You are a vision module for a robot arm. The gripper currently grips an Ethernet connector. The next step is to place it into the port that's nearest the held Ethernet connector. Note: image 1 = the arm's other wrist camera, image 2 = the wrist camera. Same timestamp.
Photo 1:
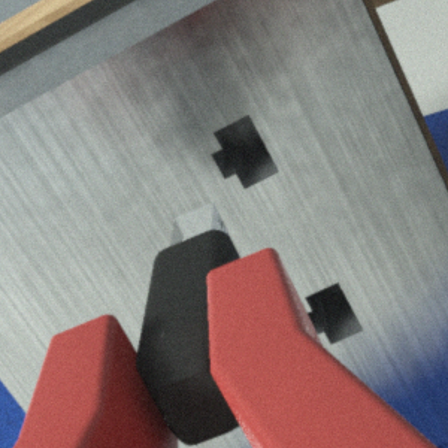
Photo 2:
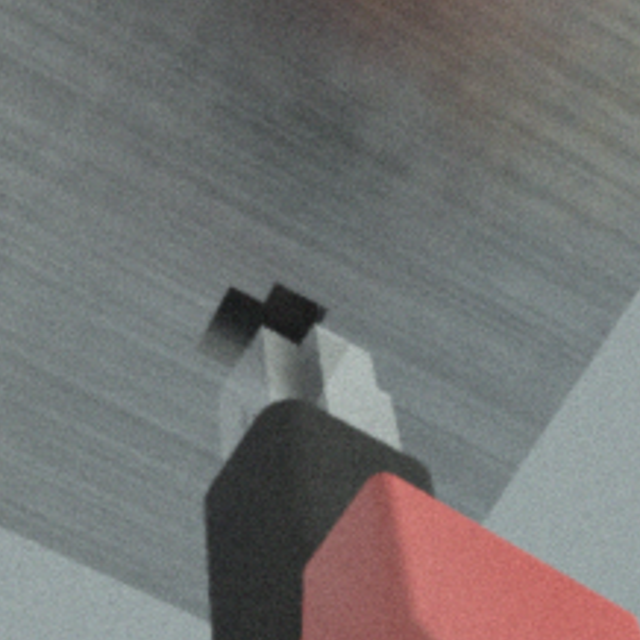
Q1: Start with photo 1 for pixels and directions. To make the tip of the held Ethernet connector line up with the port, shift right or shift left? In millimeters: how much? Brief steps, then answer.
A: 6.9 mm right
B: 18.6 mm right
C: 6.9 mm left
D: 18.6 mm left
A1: Tip at (209, 241), port at (246, 152)
Gap along the axis ≈ 25.1 mm
Pushed straight in, it lands at (208, 177)
Its miss has a component of 39.7 px left
Scale that way ≈ 5.72 px/mm
Offset = 39.7 / 5.72 = 6.9 mm
Answer: A
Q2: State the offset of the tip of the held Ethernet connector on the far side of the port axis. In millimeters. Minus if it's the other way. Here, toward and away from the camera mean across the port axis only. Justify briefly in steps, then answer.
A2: Photo 1: tip at (209, 241), port at (246, 152)
Photo 2: tip at (304, 393), port at (272, 348)
Let g be the gap along the axis, d the offset away from photo 1's camera, and s the offset to the right in photo 1
s ≈ -6.9 mm
In photo 1 it looks 12.9 mm out along the axis: 0.38 g + 0.93 d + 0.04 s = 12.9
In photo 2 it looks 3.3 mm out along the axis: 0.41 g - 0.7 d + 0.59 s = 3.3
Solving: g = 24.8 mm, d = 4.0 mm
Answer: 4.0
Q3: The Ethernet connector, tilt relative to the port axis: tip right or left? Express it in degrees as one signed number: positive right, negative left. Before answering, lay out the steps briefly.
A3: Tip at (209, 241)
50 mm back along its center line: (197, 403)
If it were straight, that would be at (213, 430)
The difference has a component of 13.9 px left
At about 8.5 px/mm, that's 13.9 / 8.5 = 1.6 mm
Its back end leans asin(1.6 / 50) = 2° that way, so its tip points right
Answer: 2
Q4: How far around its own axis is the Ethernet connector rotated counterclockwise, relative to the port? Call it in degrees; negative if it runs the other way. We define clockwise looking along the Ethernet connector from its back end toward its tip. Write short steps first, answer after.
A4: Across its tip, its midline runs from (184, 251) to (235, 230)
Matched to the port, that would run from (184, 253) to (234, 229)
So it's rolled about 3° clockwise
Answer: -3
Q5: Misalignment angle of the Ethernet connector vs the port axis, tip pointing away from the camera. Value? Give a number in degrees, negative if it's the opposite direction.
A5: 5
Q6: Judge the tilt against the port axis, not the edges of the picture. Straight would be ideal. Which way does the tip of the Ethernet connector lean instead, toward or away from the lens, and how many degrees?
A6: Away from the lens, 5°
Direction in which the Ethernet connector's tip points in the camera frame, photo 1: [0.04, -0.48, 0.88]
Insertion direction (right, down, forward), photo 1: [0.00, -0.54, 0.84]
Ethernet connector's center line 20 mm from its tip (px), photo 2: (323, 527)
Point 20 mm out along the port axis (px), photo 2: (267, 450)
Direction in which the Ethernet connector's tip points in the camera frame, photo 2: [-0.10, -0.60, 0.79]
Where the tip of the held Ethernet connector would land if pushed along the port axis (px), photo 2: (306, 268)
